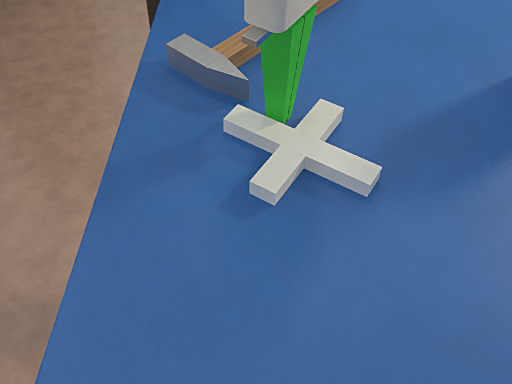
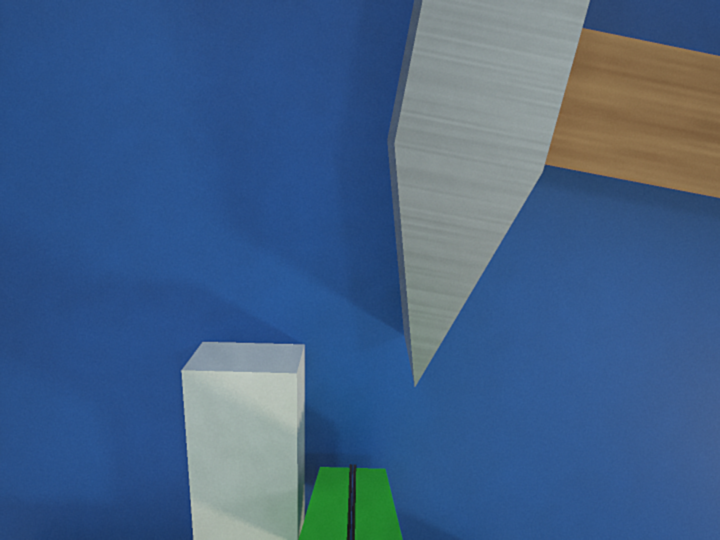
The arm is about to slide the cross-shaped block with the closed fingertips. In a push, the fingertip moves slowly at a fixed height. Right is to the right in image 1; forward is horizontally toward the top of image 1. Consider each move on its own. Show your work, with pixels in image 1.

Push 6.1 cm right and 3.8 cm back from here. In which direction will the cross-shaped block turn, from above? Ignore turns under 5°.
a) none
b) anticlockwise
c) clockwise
Center of mass: [299, 148]
Path: [278, 118] to [352, 150]
Looking along the push, its line passes 2.3 cm left of the center of mass.
Pushing on the left turns it clockwise.
Answer: c

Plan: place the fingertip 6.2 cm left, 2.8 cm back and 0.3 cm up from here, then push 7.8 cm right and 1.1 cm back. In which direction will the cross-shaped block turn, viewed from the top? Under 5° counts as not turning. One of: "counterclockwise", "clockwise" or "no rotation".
Center of mass: [299, 148]
Path: [206, 137] to [300, 148]
Looking along the push, its line passes 0.1 cm right of the center of mass.
That leaves almost no lever to turn it.
Answer: no rotation

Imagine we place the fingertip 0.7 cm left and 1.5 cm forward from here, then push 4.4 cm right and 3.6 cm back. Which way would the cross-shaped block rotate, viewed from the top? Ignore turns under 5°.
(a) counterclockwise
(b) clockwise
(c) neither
Center of mass: [299, 148]
Path: [270, 108] to [323, 137]
Looking along the push, its line passes 2.6 cm left of the center of mass.
Pushing on the left turns it clockwise.
Answer: b

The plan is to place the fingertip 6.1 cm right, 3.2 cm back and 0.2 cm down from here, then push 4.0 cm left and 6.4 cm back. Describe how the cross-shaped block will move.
Center of mass: [299, 148]
Path: [351, 147] to [308, 205]
Looking along the push, its line passes 3.5 cm left of the center of mass.
Pushing on the left turns it clockwise.
Answer: It slides, and turns clockwise by about 50° (seen from above).

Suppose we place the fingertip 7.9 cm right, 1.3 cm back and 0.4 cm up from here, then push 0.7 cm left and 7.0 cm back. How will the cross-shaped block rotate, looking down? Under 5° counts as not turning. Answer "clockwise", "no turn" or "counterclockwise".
Center of mass: [299, 148]
Path: [370, 127] to [375, 188]
Looking along the push, its line passes 6.0 cm left of the center of mass.
Pushing on the left turns it clockwise.
Answer: clockwise
